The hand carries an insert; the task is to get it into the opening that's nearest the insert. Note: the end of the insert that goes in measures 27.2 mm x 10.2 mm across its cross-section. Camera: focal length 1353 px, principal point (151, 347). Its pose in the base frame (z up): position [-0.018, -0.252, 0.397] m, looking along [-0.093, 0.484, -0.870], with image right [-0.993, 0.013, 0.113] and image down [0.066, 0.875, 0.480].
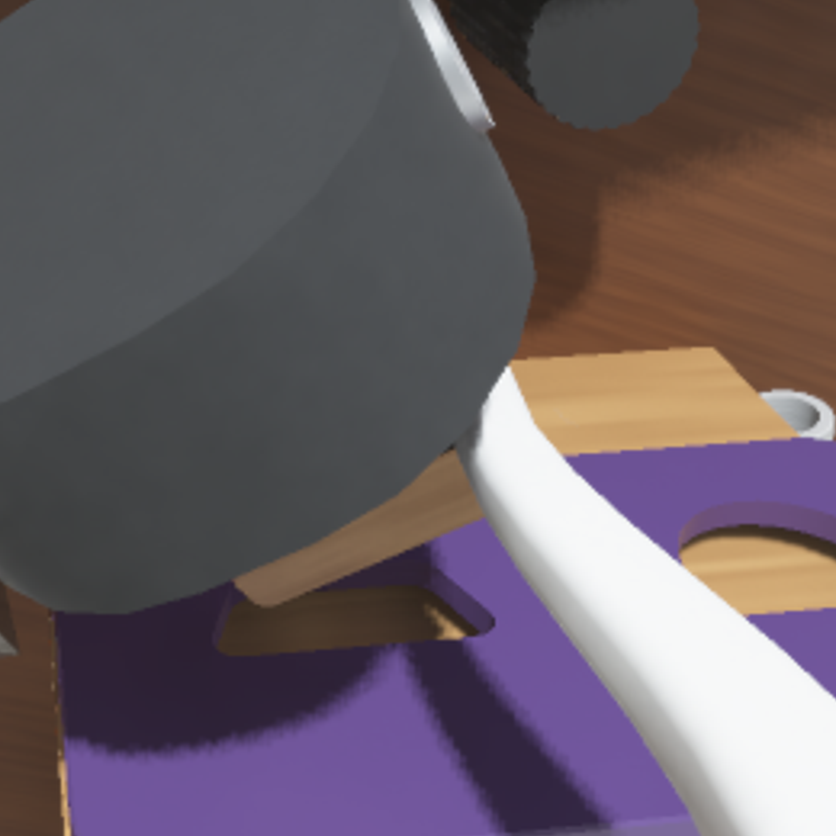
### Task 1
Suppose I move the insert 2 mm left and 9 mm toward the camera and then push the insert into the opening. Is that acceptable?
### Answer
Not yet. That move goes the wrong way. Swing the insert's back end 28 degrees right and 20 degrees away from the camera, pivoting on its leading end. Twist it 7 degrees counterclockwise, as seen from its back end. Shift the insert 2 mm left and 9 mm away from the camera. Then slide it straight in.
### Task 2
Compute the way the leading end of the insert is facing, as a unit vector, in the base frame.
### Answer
[-0.54, 0.83, -0.15]
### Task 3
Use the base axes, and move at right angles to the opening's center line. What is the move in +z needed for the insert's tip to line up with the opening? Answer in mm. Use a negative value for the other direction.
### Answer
-9
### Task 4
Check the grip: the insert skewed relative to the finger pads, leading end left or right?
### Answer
right
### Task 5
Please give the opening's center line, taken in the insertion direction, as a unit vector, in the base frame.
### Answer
[0.00, 1.00, 0.00]
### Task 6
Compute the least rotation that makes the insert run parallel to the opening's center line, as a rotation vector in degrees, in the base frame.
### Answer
[9, 0, -33]
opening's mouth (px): (345, 604)
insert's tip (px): (375, 520)
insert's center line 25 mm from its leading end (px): (249, 362)
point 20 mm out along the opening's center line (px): (356, 450)
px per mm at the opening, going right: 9.3
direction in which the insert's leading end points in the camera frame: [0.53, 0.62, 0.58]
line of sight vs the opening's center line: 51 degrees
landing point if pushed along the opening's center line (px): (363, 661)
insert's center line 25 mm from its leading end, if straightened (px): (394, 289)
